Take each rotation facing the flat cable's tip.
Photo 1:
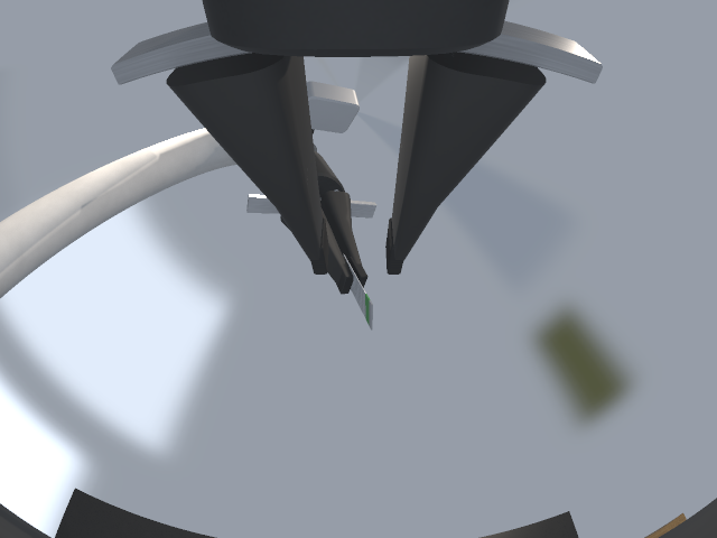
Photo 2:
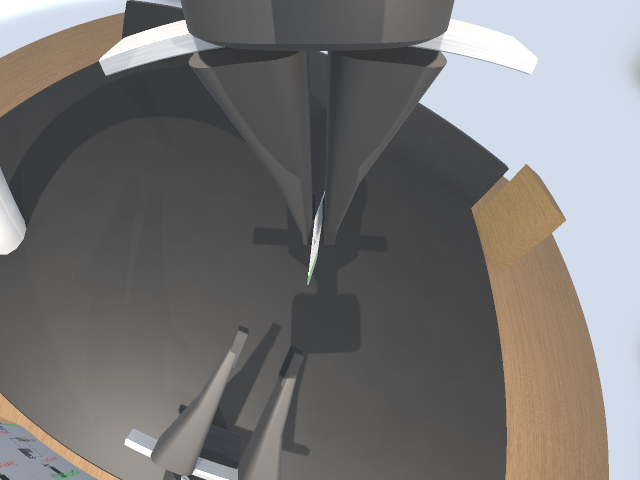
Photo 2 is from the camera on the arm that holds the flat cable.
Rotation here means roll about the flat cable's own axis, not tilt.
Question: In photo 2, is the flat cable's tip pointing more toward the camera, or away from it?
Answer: away
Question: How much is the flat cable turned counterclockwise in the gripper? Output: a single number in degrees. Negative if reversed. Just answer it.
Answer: 14
